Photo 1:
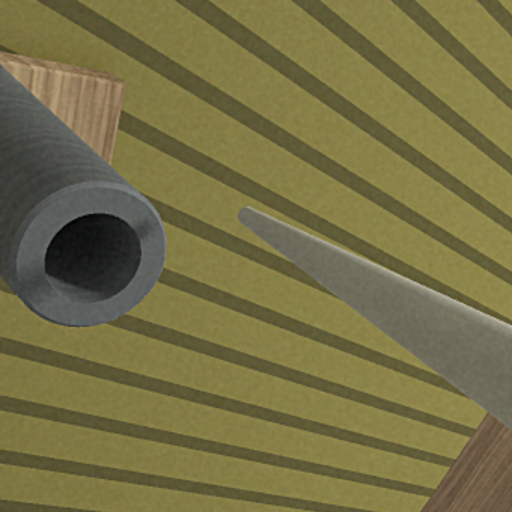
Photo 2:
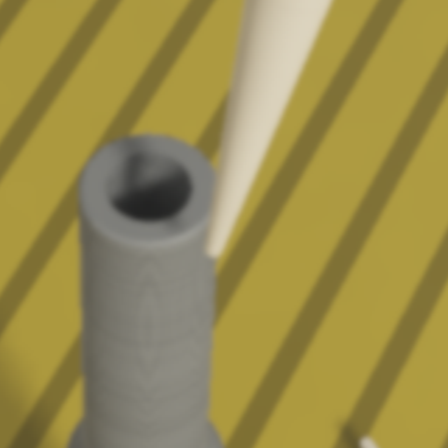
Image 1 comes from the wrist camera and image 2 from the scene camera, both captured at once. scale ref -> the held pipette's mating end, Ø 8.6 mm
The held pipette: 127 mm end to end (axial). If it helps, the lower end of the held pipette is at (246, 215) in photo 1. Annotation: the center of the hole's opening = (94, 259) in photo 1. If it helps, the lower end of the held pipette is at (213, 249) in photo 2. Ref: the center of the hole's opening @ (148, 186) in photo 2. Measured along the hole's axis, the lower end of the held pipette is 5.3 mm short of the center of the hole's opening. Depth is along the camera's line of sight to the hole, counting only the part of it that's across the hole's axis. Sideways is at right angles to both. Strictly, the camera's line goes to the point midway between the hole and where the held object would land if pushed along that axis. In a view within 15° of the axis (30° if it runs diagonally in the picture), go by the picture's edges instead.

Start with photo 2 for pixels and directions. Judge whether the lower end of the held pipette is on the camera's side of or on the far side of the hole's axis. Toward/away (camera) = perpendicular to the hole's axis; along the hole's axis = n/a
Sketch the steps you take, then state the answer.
Photo 2: leading end at (213, 249), hole at (148, 186)
Photo 1: leading end at (246, 215), hole at (94, 259)
Let g be the gap along the axis, d the offset away from photo 2's camera, and s the offset to the right in photo 2
s ≈ 6.7 mm
In photo 2 it looks -6.0 mm out along the axis: 0.6 g + 0.8 d - 0.02 s = -6.0
In photo 1 it looks 5.6 mm out along the axis: 0.62 g - 0.53 d - 0.57 s = 5.6
Solving: g = 5.4 mm, d = -11.4 mm
Final answer: camera's side
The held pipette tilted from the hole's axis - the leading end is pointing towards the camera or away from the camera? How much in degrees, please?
0°
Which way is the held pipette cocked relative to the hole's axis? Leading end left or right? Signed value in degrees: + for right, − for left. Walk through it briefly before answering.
Leading end at (213, 249)
30 mm back along its center line: (268, 59)
If it were straight, that would be at (222, 54)
The difference has a component of 46.6 px right
At about 11.16 px/mm, that's 46.6 / 11.16 = 4.2 mm
Its back end leans asin(4.2 / 30) = 8° that way, so its leading end points left
Final answer: -8
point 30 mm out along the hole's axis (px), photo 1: (279, 446)
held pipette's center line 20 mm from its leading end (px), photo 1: (382, 297)
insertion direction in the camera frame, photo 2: [0.03, 0.65, 0.76]
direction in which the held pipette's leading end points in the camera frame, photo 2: [-0.11, 0.63, 0.77]
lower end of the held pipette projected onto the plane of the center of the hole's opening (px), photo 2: (211, 280)
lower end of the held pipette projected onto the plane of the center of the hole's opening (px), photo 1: (215, 188)
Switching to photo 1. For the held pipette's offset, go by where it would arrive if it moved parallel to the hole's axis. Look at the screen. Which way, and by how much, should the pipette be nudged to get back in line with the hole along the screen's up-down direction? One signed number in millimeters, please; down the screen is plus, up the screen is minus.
+12.6 mm
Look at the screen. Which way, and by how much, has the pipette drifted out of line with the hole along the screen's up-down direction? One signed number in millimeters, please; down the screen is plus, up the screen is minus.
-12.6 mm
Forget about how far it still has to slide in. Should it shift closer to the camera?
Yes
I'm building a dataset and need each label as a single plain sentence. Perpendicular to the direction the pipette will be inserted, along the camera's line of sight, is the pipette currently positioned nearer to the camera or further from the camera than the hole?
It is positioned further from the camera.
